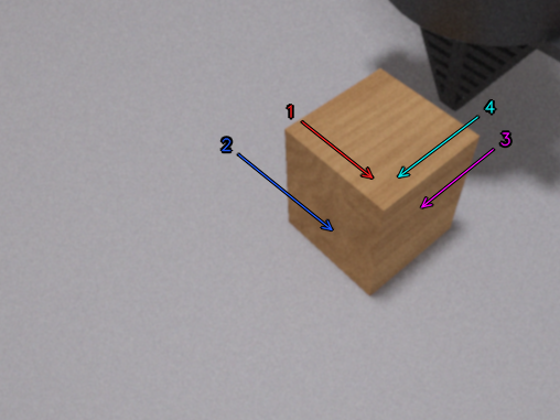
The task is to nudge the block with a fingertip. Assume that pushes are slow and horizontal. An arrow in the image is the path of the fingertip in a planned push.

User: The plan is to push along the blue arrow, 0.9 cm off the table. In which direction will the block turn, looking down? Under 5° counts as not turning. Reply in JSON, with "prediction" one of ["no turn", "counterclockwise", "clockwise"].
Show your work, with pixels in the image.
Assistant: The push goes from (238, 154) to (331, 229).
In the image, it goes mostly right.
The center of mass is at (374, 183). Projected to the push's height, it's at (370, 212).
The push's line passes below the center of mass.
Pushing right, below the center of mass, turns it counterclockwise.
Answer: {"prediction": "counterclockwise"}
